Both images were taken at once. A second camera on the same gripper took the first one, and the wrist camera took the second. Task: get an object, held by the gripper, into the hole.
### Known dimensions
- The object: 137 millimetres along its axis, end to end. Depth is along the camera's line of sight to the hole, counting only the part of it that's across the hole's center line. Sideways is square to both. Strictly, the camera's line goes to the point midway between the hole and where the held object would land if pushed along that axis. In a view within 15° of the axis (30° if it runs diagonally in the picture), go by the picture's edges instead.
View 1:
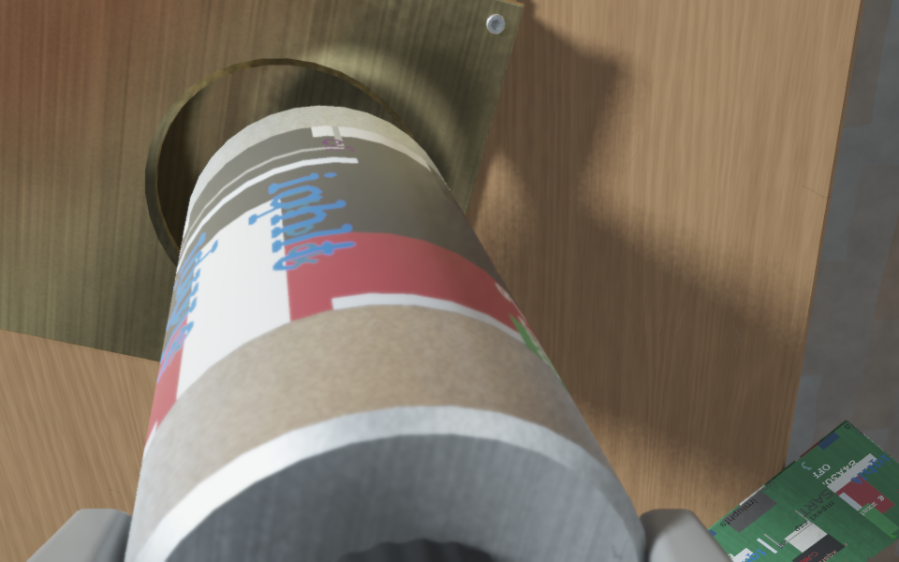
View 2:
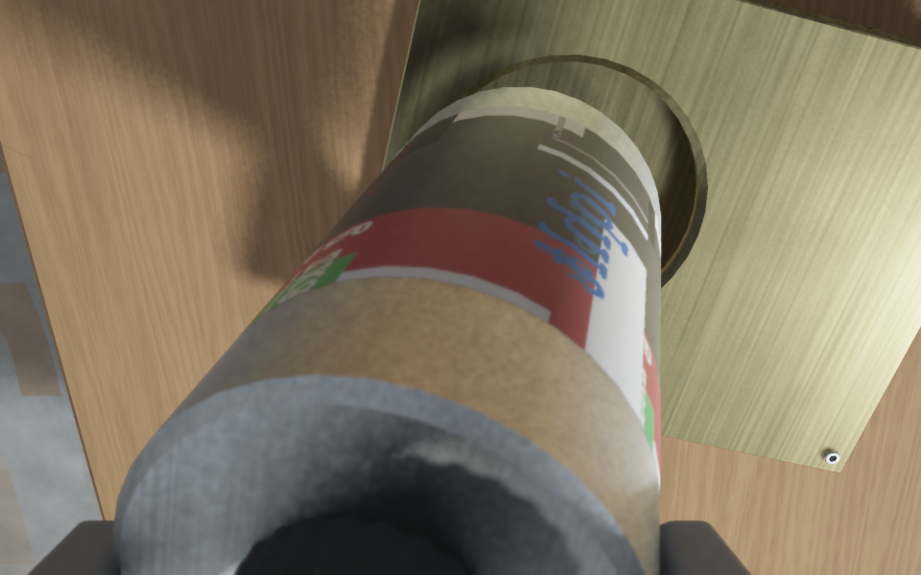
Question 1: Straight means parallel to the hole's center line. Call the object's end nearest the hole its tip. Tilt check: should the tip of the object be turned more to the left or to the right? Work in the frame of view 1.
right
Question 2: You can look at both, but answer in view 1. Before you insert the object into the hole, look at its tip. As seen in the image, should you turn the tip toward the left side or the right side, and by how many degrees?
The right side, 10.6 degrees
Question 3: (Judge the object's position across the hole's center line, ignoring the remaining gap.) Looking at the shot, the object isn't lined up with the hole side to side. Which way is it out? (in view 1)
Right
